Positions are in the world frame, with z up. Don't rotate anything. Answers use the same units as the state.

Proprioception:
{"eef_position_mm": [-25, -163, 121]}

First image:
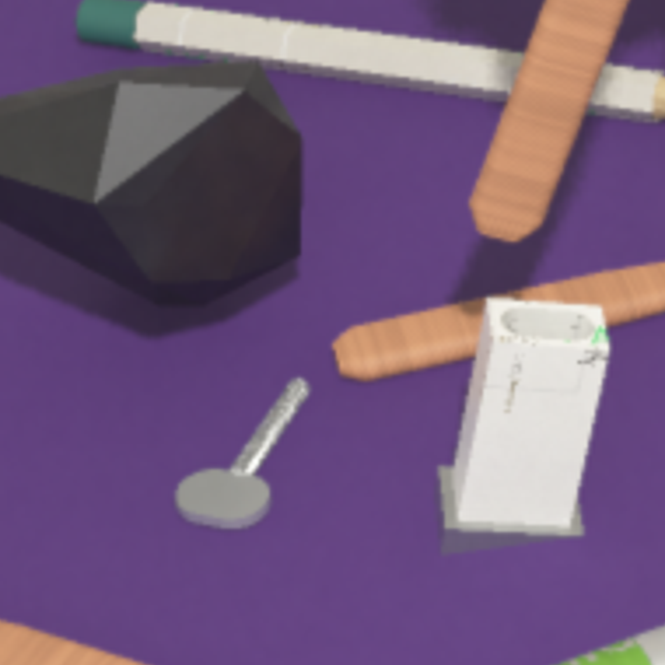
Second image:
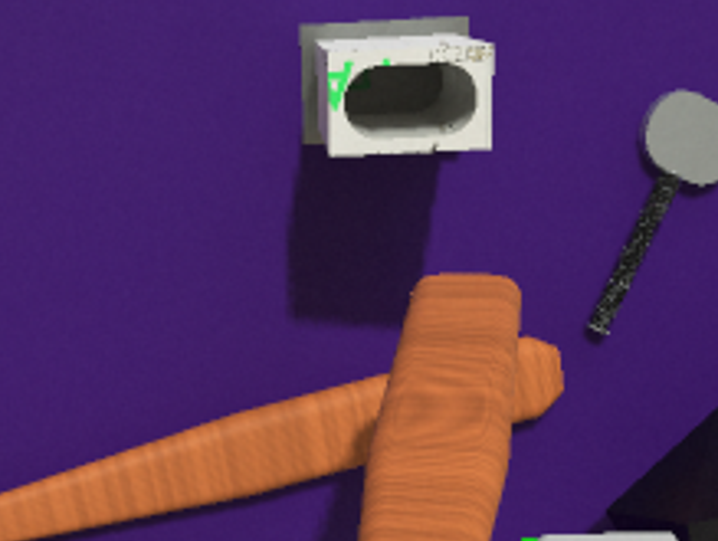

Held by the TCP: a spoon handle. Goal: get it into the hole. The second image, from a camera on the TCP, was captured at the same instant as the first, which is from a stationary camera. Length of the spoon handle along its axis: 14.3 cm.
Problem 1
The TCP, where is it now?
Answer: [-25, -163, 121]
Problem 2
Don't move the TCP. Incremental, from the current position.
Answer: [0, 0, 0]
